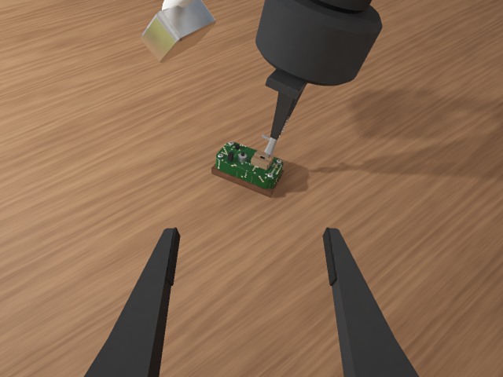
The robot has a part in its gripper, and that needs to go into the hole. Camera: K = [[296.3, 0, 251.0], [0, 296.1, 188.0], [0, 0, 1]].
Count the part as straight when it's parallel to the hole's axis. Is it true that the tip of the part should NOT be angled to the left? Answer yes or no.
yes
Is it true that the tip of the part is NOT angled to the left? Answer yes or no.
no
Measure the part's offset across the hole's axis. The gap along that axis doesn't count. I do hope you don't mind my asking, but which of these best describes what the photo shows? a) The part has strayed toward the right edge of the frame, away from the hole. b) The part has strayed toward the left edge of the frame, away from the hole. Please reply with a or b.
a
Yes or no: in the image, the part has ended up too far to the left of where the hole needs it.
No
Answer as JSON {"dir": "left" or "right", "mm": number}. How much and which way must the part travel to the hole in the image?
{"dir": "left", "mm": 4.1}
